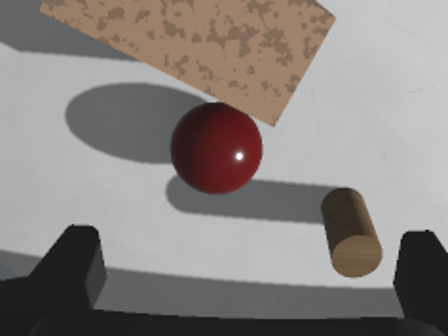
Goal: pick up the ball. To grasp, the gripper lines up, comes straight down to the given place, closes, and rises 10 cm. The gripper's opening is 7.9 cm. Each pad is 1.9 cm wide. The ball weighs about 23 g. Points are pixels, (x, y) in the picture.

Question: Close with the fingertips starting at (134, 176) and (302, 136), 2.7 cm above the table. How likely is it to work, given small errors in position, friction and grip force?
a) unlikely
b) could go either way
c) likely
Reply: b
